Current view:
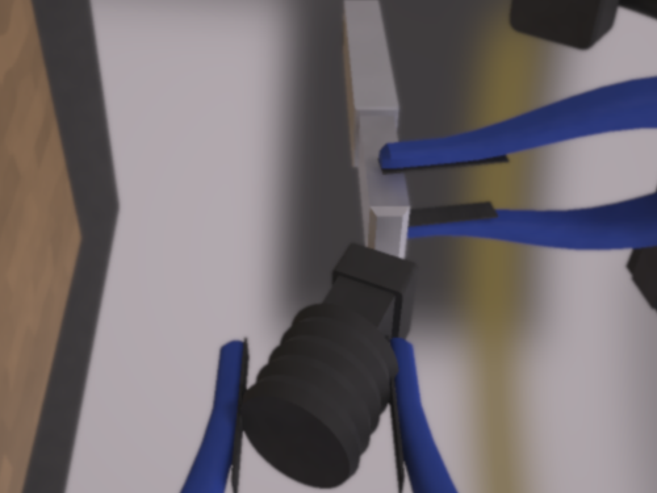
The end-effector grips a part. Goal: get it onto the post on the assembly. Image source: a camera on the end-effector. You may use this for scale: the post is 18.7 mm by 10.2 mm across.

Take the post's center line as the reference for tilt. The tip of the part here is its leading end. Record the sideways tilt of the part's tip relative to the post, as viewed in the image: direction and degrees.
Right, 27°
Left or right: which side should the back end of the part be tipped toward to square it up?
Right
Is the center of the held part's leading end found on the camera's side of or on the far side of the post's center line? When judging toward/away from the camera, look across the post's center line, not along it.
Far side
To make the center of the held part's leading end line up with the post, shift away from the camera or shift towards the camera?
Towards
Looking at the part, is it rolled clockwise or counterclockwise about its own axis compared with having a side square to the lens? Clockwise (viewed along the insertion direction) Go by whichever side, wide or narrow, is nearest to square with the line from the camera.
Counterclockwise
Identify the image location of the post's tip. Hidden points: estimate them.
(388, 238)
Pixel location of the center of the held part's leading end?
(381, 288)
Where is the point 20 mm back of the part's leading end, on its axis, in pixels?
(348, 347)
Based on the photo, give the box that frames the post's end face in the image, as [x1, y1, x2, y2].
[374, 216, 403, 260]
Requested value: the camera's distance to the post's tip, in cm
17.5 cm
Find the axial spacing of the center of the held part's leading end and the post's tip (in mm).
14
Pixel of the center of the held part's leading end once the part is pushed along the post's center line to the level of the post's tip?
(377, 249)
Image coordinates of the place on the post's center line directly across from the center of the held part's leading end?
(393, 277)
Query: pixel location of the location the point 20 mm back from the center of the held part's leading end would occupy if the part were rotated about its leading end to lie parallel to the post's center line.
(388, 351)
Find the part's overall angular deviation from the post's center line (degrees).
27
